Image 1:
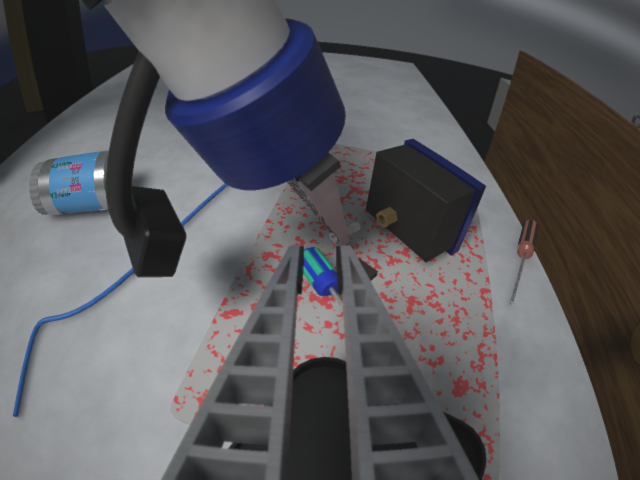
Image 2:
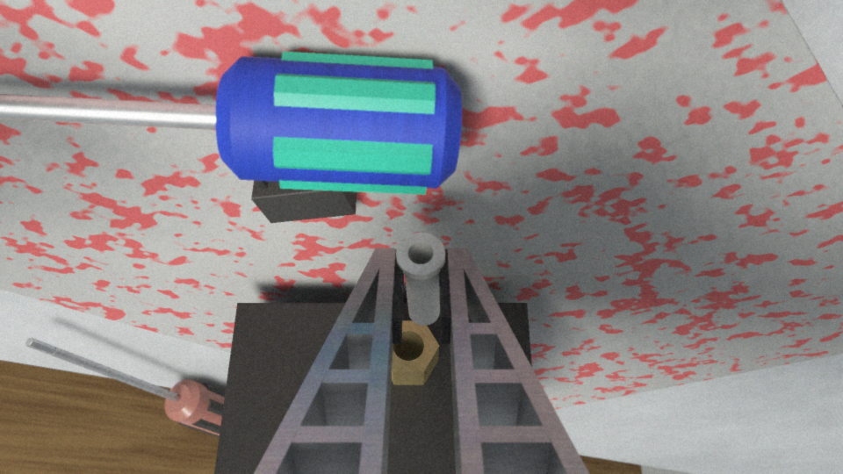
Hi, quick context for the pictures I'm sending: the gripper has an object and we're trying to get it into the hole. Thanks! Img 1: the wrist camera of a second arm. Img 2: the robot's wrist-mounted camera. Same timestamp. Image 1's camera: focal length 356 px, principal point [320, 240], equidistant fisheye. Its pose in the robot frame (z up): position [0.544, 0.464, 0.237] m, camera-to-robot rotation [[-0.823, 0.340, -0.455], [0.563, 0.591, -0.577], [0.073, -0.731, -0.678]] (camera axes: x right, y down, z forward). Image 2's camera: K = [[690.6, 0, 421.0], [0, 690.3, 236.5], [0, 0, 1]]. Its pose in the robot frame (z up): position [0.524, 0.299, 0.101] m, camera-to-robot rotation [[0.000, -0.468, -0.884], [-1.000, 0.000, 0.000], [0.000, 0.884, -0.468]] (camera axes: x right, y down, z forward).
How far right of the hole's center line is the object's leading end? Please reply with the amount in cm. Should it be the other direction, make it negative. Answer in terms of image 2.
0.41
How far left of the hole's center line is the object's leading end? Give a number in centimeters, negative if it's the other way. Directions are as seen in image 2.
-0.41
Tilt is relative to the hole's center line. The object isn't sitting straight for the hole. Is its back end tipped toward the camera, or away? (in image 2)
Away
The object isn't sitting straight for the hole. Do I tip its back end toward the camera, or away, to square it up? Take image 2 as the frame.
Toward
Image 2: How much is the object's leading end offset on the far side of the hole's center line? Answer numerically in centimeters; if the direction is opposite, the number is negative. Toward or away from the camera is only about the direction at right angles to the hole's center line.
-0.02
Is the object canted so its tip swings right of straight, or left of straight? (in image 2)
Right
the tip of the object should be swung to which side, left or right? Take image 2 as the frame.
left
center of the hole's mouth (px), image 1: [381, 219]
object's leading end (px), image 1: [357, 225]
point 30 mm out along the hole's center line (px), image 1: [356, 230]
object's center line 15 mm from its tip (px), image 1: [344, 232]
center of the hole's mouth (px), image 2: [408, 345]
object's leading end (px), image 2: [424, 311]
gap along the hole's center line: 2.48 cm
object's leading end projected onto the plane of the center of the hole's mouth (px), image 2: [423, 346]
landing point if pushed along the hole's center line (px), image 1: [379, 216]
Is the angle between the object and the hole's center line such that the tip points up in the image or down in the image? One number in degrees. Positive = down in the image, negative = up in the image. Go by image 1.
-3
